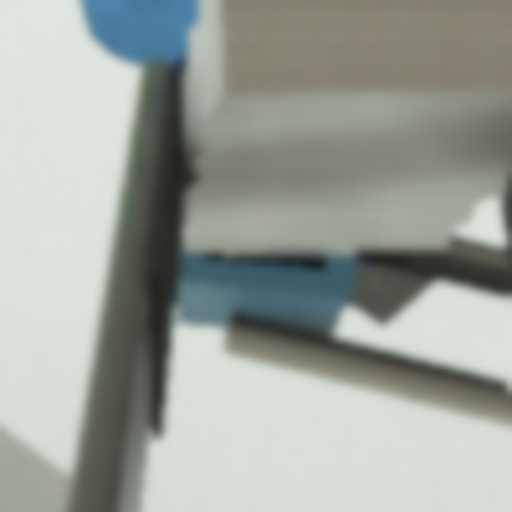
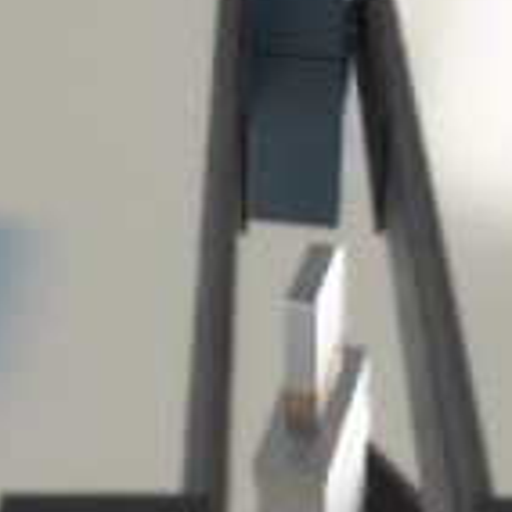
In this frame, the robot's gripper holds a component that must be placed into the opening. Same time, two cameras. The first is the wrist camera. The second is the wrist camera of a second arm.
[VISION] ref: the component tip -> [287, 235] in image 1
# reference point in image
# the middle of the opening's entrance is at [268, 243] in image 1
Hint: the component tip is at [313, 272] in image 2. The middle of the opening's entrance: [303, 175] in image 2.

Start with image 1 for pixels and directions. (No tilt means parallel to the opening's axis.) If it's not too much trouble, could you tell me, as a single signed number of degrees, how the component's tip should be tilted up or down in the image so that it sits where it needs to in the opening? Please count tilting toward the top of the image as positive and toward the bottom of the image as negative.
-2°
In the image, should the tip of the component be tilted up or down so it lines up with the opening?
down
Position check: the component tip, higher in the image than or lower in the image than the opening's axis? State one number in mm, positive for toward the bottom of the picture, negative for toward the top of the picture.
1.9
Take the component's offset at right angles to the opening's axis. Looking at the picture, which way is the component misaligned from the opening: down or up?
Down
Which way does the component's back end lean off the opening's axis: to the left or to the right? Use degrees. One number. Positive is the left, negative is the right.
-3
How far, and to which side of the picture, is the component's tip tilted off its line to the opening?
3° to the left
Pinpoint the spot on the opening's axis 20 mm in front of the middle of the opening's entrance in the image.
[275, 206]
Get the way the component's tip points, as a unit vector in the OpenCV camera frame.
[-0.10, 0.18, 0.98]
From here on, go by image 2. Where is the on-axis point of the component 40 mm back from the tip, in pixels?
[313, 494]
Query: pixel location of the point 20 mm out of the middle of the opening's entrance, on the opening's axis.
[300, 295]
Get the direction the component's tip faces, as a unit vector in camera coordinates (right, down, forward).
[-0.02, -0.89, -0.46]
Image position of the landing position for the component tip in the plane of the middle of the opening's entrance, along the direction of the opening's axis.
[316, 185]
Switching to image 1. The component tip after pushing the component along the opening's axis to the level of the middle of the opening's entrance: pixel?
[282, 260]
